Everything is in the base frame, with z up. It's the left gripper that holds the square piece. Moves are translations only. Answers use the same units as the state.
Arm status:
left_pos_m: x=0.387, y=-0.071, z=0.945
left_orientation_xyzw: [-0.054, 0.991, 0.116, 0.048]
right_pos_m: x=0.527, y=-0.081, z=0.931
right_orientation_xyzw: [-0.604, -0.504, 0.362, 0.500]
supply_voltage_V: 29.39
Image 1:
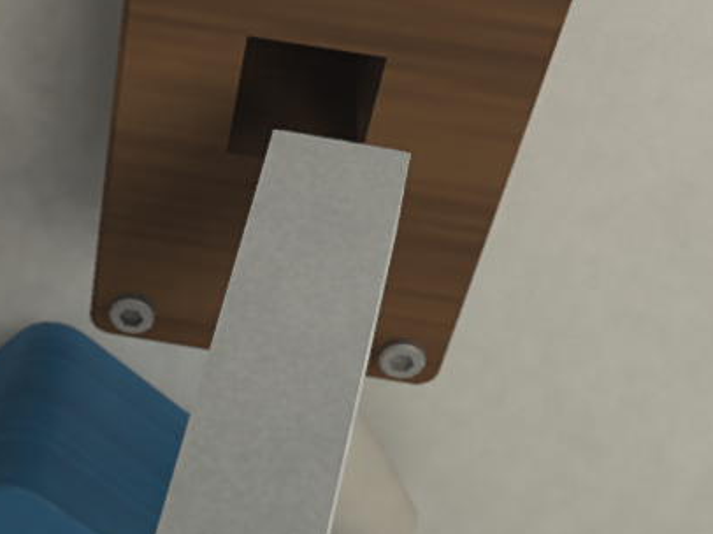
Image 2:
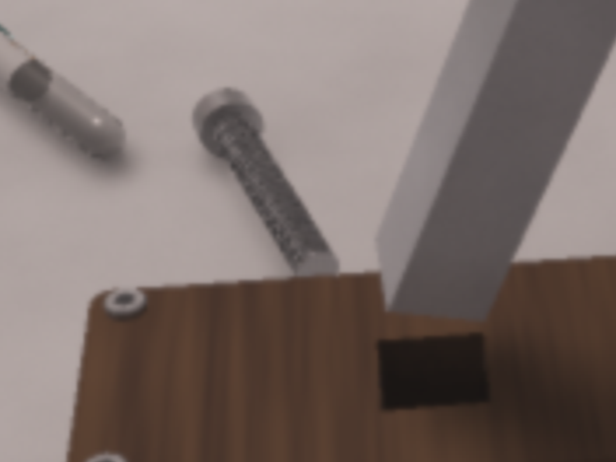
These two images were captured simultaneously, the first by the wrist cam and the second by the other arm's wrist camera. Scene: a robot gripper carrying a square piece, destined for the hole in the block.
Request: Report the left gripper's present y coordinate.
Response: -0.071 m

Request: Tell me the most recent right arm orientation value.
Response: [-0.604, -0.504, 0.362, 0.500]
